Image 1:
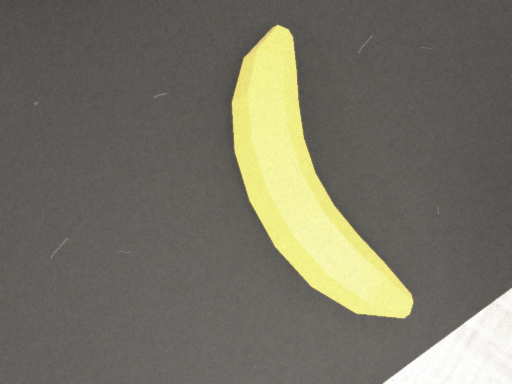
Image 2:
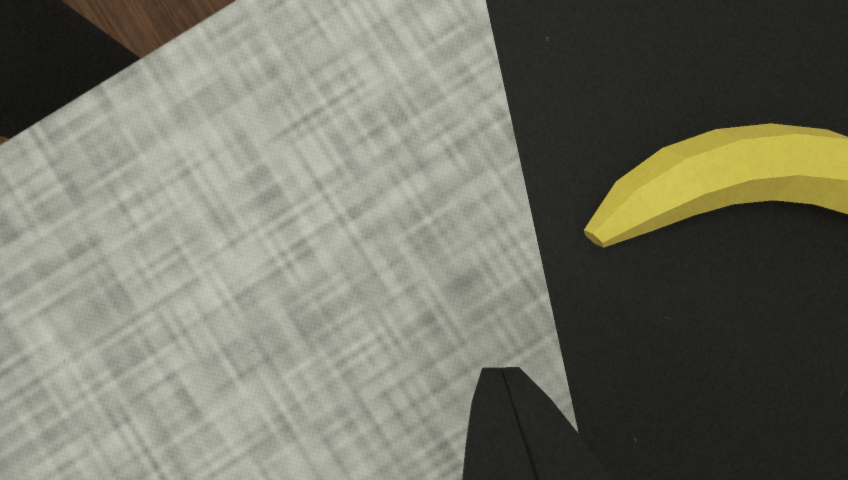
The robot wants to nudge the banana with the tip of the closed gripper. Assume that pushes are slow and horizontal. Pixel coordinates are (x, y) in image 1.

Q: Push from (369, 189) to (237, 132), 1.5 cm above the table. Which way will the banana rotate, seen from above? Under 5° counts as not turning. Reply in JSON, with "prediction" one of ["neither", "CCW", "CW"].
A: {"prediction": "CCW"}
